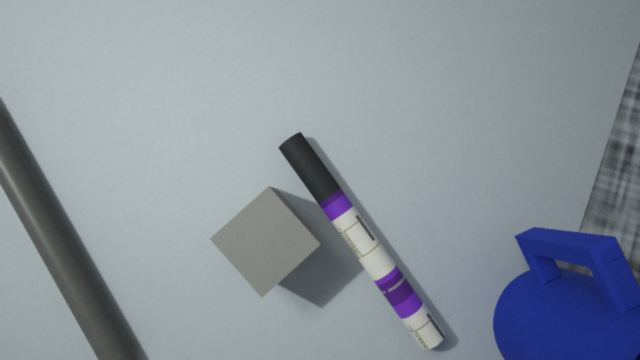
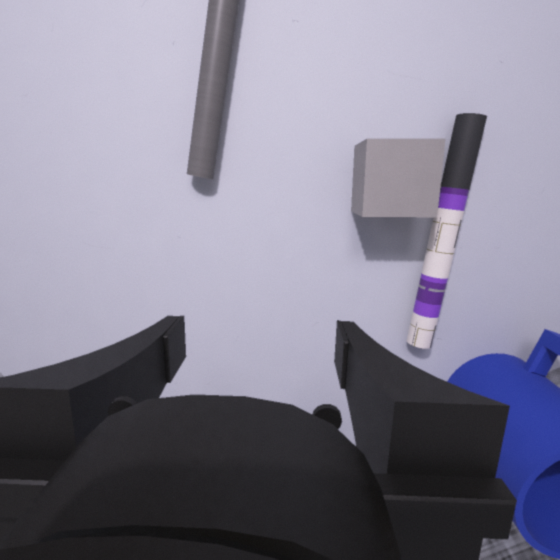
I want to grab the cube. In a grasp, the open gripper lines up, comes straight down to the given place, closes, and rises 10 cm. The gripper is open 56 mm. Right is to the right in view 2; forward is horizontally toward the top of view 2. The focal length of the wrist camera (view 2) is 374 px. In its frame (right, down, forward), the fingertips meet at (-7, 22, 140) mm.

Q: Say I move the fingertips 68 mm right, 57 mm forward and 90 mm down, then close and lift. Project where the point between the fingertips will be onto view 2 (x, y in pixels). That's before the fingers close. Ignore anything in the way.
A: (391, 181)

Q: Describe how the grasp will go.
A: It's held firmly, and lifts cleanly.

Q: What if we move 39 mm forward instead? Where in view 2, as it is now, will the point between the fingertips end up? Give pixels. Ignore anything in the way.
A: (258, 233)

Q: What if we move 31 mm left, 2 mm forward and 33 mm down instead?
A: (199, 304)
